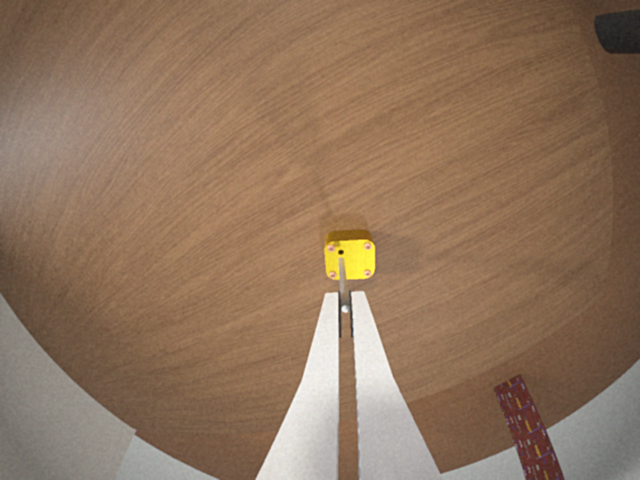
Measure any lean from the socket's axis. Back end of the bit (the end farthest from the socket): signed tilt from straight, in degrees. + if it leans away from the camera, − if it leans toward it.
-7°
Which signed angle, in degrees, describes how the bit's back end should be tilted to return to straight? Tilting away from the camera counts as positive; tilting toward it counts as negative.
+7°
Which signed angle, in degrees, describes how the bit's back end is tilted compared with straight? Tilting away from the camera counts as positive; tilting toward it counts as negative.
-7°
